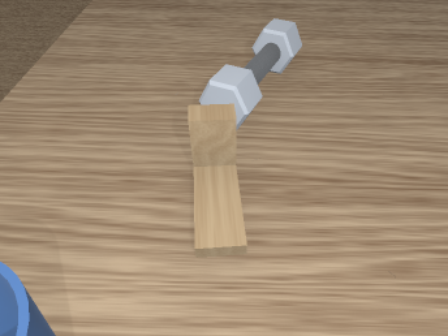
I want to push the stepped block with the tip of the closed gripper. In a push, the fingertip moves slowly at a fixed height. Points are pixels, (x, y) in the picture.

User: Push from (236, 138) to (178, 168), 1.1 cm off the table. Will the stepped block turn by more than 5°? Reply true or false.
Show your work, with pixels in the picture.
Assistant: In the picture, it goes mostly left.
The center of mass is at (215, 169). Projected to the push's height, it's at (215, 175).
The push's line passes above the center of mass.
Pushing left, above the center of mass, turns it counterclockwise.
Answer: true
